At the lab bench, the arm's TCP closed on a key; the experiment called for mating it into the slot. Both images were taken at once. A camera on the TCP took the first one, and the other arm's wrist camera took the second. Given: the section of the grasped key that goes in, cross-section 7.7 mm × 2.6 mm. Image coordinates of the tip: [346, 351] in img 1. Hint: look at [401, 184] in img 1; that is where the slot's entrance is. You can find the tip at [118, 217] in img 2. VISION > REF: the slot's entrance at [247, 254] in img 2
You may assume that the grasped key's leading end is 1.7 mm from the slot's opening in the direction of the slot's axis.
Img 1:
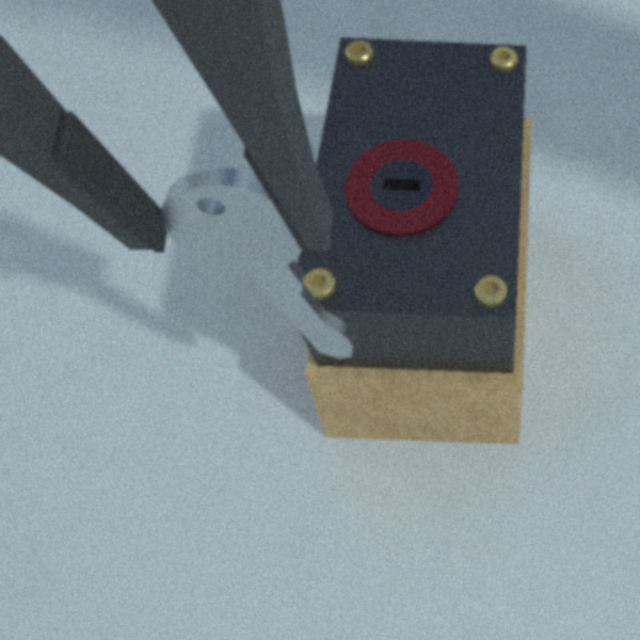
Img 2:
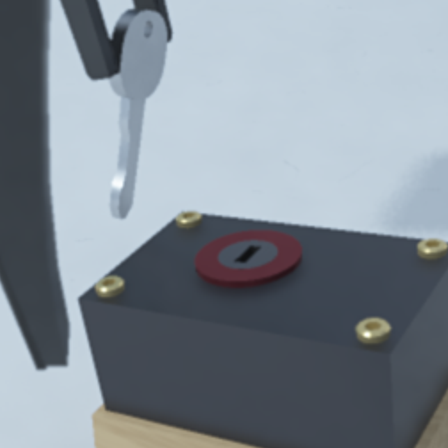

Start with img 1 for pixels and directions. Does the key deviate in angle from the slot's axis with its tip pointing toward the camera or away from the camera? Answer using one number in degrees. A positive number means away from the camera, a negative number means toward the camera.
-15
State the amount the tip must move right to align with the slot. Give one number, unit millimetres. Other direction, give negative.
19
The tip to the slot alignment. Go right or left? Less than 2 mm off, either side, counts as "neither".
right
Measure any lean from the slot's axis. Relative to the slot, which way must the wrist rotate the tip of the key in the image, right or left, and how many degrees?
Left, 14 degrees
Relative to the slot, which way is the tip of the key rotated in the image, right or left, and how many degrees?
Right, 14 degrees
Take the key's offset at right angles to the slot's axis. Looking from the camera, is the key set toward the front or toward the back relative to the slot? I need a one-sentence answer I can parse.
It is set toward the front.
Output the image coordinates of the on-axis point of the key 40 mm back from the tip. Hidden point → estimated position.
[234, 221]
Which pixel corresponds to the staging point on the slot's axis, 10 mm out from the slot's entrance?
[397, 158]
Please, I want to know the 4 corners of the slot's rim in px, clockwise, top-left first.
[383, 178], [421, 179], [419, 191], [382, 189]
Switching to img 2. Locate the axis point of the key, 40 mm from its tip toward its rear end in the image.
[138, 53]
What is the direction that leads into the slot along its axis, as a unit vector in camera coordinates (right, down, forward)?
[0.13, 0.83, 0.54]
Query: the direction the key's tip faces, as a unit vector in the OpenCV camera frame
[-0.16, 0.92, 0.36]
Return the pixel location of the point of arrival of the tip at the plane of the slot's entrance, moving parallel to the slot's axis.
[120, 224]
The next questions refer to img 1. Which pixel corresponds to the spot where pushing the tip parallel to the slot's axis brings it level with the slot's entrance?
[347, 355]
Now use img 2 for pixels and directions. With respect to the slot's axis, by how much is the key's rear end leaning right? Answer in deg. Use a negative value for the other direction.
18
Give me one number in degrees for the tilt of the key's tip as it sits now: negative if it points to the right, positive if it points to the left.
+18°
